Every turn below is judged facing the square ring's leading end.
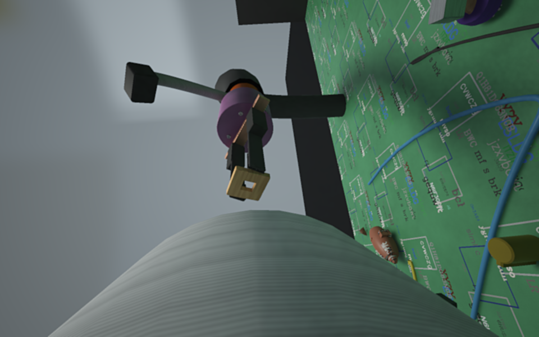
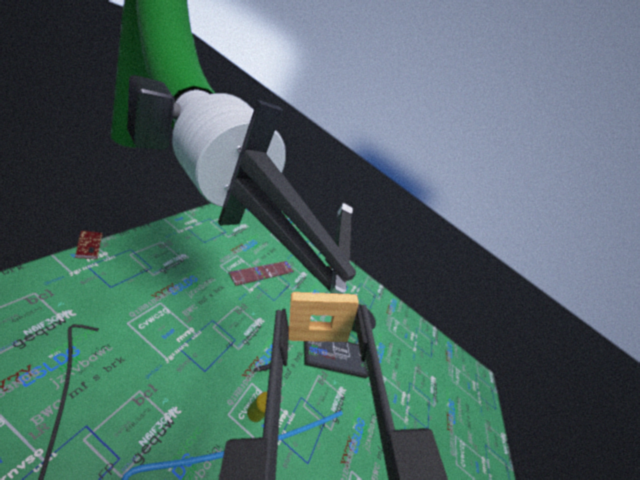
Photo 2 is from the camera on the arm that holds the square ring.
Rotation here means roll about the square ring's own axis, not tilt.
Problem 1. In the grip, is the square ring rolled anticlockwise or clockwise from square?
Anticlockwise
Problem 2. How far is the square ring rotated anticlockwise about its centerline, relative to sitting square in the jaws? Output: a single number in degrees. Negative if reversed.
8.3
